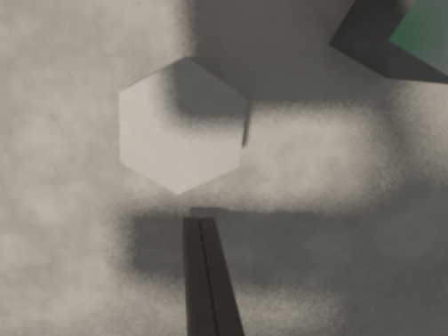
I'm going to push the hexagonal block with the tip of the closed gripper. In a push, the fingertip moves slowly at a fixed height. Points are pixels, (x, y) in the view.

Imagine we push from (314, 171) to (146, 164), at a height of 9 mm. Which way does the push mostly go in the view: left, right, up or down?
left

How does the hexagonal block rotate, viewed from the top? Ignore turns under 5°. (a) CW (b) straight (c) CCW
a
